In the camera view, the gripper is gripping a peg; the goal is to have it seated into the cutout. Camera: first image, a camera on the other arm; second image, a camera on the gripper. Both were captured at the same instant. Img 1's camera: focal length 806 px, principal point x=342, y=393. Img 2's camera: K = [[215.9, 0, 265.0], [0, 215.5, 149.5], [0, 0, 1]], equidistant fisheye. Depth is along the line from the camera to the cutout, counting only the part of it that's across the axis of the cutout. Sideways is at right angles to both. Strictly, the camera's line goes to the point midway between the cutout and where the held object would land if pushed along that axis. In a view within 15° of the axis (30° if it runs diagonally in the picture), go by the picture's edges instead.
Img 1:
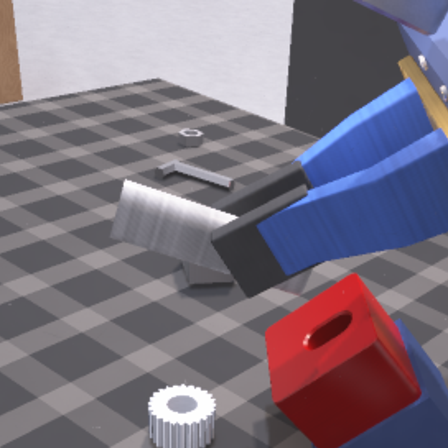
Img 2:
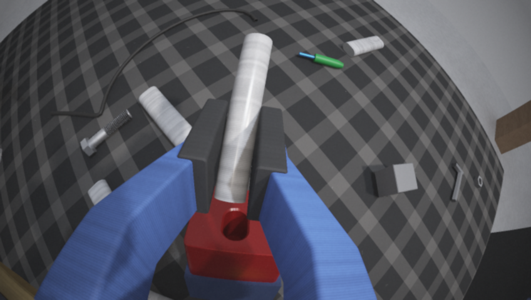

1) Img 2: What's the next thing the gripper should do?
Tilt the peg's tail end 33.8° towards the camera, pivoting on its leading end. Move the peg 3.9 mm right and 9.9 mm away from the camera. Then slide it straight in.
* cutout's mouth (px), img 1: x=327, y=330
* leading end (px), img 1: x=307, y=269
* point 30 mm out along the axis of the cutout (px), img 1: x=283, y=276
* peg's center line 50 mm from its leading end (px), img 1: x=174, y=227
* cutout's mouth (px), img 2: x=235, y=223
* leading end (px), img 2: x=230, y=197
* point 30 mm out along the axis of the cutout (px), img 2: x=241, y=181
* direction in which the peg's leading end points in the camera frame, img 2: [-0.16, 0.98, -0.07]
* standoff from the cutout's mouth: 28.7 mm
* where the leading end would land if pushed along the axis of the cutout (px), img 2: x=226, y=237
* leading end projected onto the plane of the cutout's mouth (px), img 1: x=349, y=322

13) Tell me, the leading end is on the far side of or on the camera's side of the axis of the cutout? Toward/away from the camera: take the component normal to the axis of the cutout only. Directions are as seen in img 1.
camera's side

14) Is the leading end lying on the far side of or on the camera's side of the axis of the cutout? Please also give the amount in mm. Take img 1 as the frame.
camera's side, 6.1 mm
